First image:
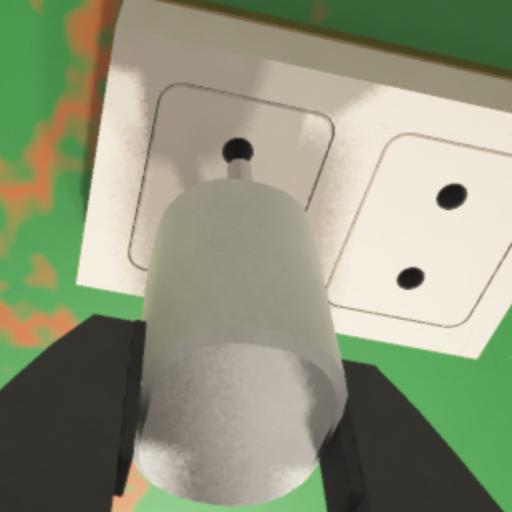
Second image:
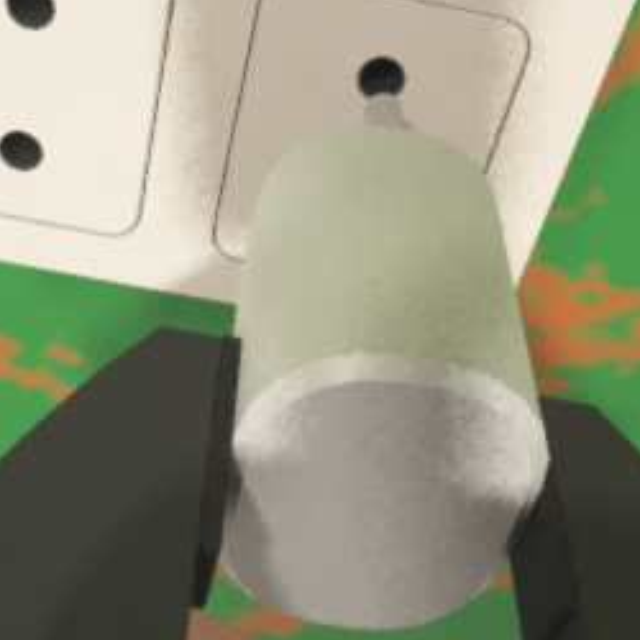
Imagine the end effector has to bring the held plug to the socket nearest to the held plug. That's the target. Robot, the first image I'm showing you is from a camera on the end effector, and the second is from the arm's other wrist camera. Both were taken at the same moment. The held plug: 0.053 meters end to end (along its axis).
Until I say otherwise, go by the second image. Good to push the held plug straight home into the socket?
Yes. It's lined up and straight, so slide it straight in.
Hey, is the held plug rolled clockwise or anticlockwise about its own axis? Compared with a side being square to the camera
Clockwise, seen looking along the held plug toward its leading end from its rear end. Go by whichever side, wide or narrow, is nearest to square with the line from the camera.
clockwise
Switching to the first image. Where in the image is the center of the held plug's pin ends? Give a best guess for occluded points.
(225, 215)
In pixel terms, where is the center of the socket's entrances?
(224, 197)
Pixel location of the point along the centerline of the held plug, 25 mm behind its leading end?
(228, 298)
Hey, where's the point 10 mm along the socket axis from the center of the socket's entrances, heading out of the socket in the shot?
(225, 225)
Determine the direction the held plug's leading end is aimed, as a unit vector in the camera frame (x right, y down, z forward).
[0.04, -0.63, 0.78]
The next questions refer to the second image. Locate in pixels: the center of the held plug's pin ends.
(362, 180)
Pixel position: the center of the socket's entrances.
(361, 149)
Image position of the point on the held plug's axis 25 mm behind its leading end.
(366, 308)
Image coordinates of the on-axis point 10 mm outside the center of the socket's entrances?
(362, 192)
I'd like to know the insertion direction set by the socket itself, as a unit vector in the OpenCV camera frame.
[0.04, -0.63, 0.78]
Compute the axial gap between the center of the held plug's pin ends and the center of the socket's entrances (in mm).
7
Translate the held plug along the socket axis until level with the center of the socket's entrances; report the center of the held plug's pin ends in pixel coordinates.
(361, 151)
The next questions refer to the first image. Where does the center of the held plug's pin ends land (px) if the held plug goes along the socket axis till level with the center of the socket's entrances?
(224, 196)
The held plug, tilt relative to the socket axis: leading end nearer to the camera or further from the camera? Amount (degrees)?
0°
